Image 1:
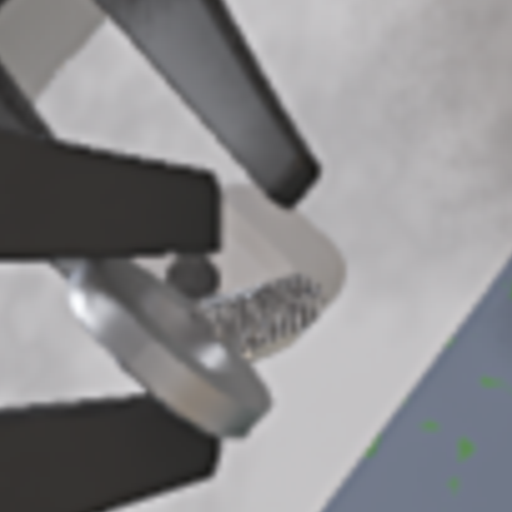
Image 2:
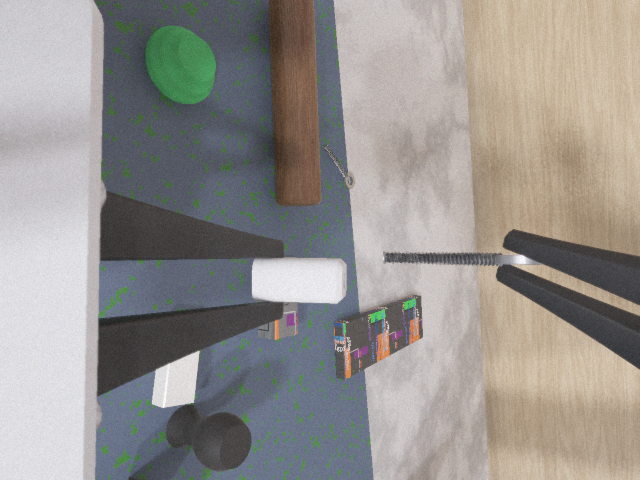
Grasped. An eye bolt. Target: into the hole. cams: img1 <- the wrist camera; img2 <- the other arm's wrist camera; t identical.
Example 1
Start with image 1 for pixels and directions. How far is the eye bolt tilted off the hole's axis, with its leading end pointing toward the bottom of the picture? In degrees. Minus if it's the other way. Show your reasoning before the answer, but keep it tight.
Leading end at [299, 301]
30 mm back along its center line: [200, 334]
If it were straight, that would be at [200, 334]
The difference has a component of 0.0 px toward the top of the picture
At about 17.22 px/mm, that's 0.0 / 17.22 = 0.0 mm
Its rear end leans asin(0.0 / 30) = 0° that way
=> 0

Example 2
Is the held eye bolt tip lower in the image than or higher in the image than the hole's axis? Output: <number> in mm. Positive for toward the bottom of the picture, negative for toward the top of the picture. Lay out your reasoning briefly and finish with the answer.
Leading end at [299, 301], hole at [192, 280]
Gap along the axis ≈ 10.4 mm
Pushed straight in, it lands at [324, 292]
Its miss has a component of 10.6 px toward the bottom of the picture
Scale that way ≈ 13.01 px/mm
Offset = 10.6 / 13.01 = 0.8 mm
=> +0.8
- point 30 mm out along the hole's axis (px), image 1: [79, 306]
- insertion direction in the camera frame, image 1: [0.16, 0.02, 0.99]
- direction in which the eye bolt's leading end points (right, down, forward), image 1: [0.16, 0.02, 0.99]
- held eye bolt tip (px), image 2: [383, 257]
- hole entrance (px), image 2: [344, 280]
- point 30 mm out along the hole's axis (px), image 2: [456, 283]
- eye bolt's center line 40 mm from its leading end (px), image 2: [528, 259]
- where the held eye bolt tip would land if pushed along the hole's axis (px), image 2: [347, 257]

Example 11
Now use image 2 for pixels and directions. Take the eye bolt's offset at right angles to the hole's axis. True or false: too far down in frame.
False
